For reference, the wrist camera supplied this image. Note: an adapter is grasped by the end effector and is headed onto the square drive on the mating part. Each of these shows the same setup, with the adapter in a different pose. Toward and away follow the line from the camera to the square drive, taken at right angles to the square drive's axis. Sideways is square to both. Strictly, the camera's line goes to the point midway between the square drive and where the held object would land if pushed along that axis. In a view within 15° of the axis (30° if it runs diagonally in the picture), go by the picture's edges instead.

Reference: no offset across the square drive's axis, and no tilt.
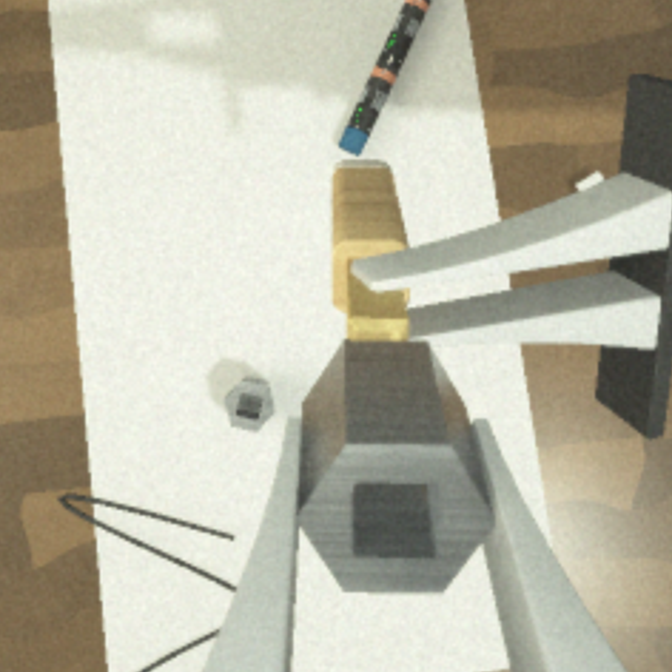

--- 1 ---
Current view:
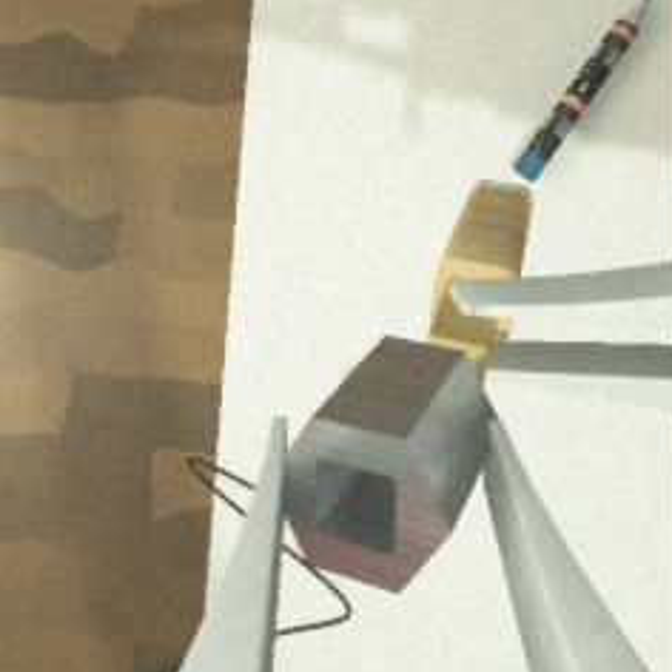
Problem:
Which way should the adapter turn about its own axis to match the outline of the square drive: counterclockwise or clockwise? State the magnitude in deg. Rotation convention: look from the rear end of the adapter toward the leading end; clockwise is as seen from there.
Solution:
5.1° clockwise

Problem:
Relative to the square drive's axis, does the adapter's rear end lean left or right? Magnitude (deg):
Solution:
8.4° left

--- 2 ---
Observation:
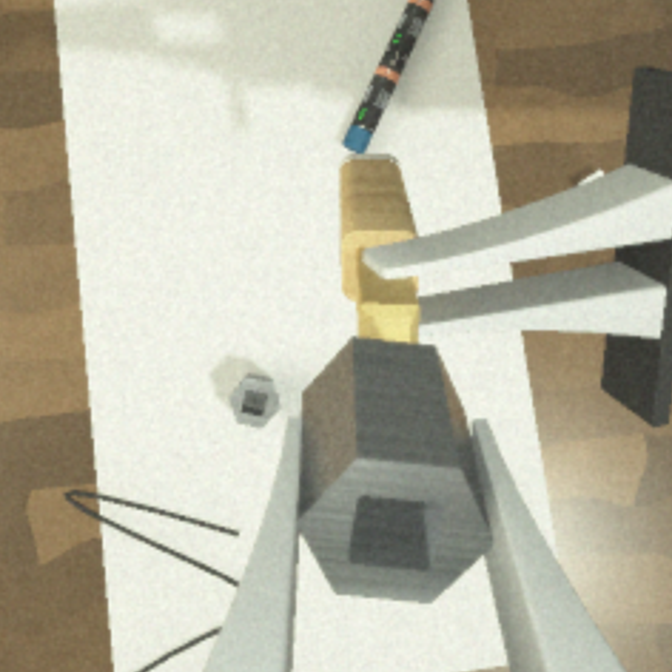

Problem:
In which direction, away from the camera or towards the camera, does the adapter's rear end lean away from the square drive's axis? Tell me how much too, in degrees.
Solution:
5.3° away

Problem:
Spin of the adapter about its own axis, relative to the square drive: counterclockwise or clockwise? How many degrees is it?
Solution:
6.5° clockwise

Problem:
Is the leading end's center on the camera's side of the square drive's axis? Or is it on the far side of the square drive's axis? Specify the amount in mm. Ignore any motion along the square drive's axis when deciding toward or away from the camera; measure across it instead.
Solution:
0.3 mm to the far side

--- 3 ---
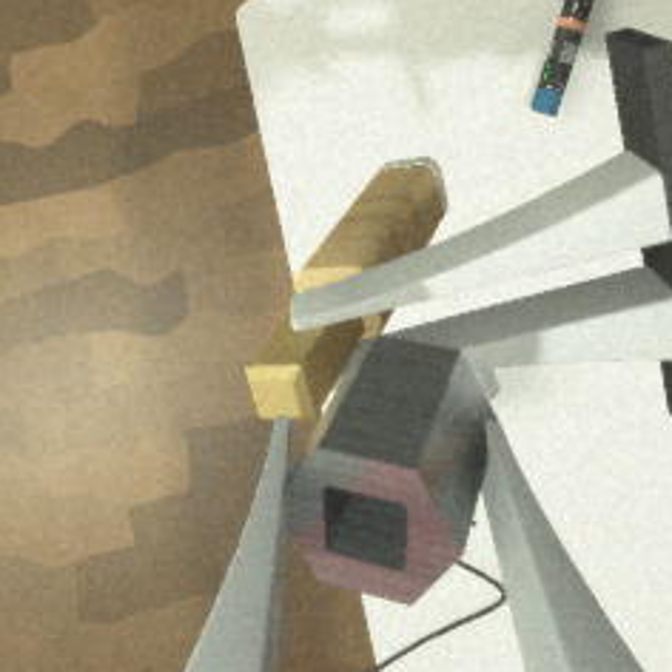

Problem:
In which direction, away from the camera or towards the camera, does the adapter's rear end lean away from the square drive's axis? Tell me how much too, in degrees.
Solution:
0.0°

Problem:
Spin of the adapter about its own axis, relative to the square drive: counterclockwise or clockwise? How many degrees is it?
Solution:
14.9° clockwise

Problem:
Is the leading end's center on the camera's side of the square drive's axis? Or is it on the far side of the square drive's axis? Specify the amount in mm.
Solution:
16.5 mm to the camera's side

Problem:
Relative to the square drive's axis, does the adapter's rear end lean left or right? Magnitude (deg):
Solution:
0.0°

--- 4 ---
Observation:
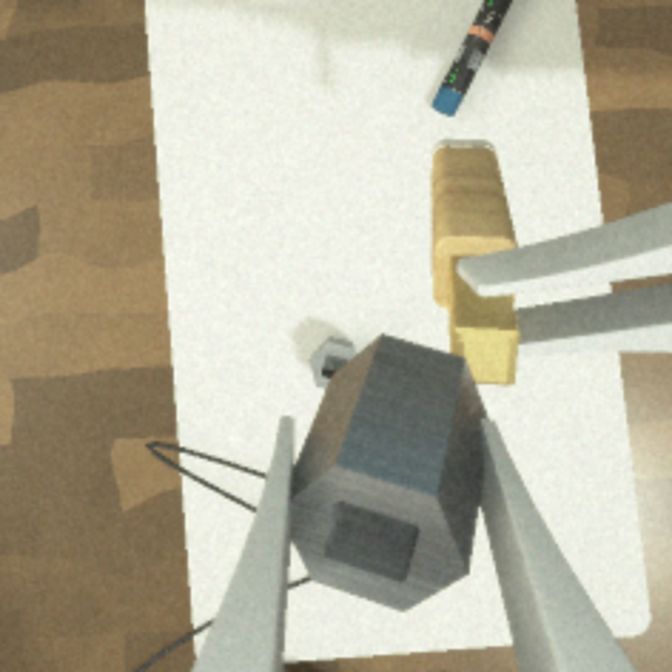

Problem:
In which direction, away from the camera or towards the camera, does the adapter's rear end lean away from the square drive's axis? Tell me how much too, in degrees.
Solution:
5.6° away

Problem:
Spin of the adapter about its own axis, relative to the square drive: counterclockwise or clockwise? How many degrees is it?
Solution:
9.0° clockwise

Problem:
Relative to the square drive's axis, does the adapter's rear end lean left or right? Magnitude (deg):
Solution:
9.8° left

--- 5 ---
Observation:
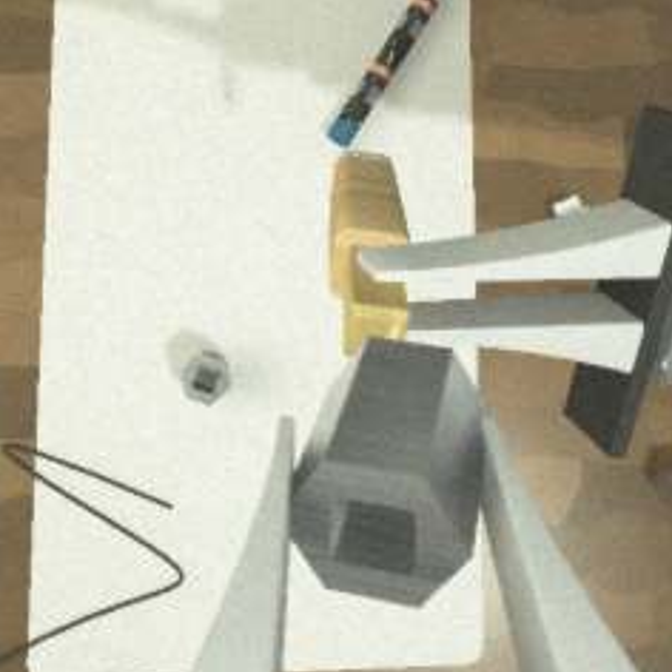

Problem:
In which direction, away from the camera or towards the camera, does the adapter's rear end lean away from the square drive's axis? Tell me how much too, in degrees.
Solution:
5.4° away

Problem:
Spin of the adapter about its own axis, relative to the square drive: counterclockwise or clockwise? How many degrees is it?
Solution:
8.2° counterclockwise

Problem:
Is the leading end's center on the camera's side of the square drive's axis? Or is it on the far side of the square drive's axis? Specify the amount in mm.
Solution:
0.1 mm to the camera's side

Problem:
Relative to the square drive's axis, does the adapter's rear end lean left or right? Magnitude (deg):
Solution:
14.8° left
